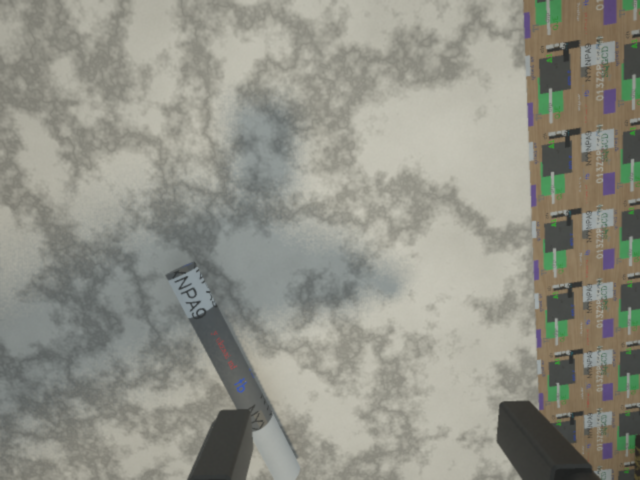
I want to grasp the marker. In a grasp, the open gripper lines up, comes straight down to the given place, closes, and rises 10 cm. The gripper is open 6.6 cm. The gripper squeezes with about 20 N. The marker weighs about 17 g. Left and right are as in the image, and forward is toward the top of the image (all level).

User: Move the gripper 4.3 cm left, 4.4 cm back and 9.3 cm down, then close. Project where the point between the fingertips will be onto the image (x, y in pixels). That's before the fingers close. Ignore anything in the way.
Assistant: (271, 370)

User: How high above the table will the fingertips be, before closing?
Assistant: 0.4 cm

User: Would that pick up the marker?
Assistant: Yes
